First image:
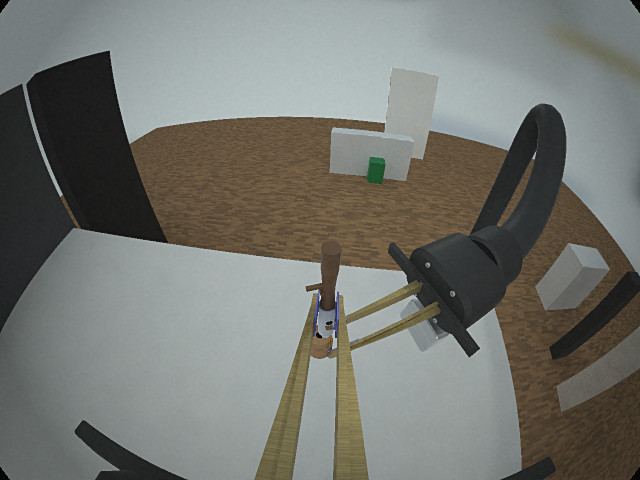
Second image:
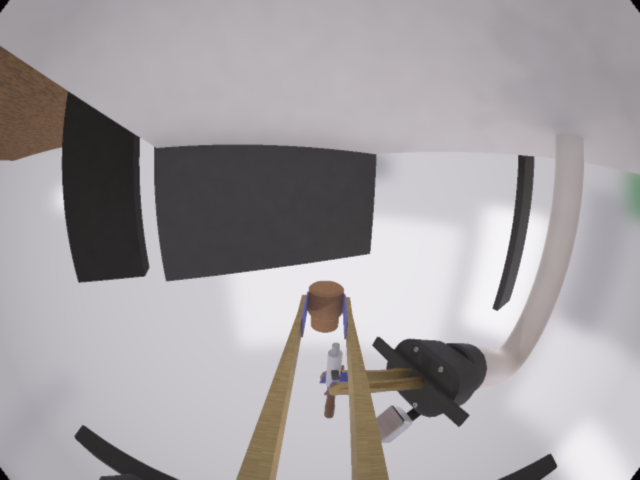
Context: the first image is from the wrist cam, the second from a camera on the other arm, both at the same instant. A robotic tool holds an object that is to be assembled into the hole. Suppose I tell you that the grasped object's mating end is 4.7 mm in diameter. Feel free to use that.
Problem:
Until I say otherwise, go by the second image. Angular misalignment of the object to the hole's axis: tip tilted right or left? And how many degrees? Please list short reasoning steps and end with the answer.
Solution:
Tip at (336, 344)
50 mm back along its center line: (331, 396)
If it were straight, that would be at (331, 396)
The difference has a component of 0.0 px left
At about 1.42 px/mm, that's 0.0 / 1.42 = 0.0 mm
Its rear end leans asin(0.0 / 50) = 0° that way
=> 0 deg
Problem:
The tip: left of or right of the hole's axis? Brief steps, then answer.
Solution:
Tip at (336, 344), hole at (324, 324)
Gap along the axis ≈ 14.2 mm
Pushed straight in, it lands at (337, 325)
Its miss has a component of 13.3 px right
Scale that way ≈ 1.79 px/mm
Offset = 13.3 / 1.79 = 7.4 mm
=> right
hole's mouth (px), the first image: (320, 334)
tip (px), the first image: (325, 334)
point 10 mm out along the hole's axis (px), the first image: (320, 328)
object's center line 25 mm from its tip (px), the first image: (326, 314)
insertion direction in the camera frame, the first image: [-0.01, 0.74, 0.67]
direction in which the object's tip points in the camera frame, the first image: [-0.01, 0.74, 0.67]
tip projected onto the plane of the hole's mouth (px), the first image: (324, 343)
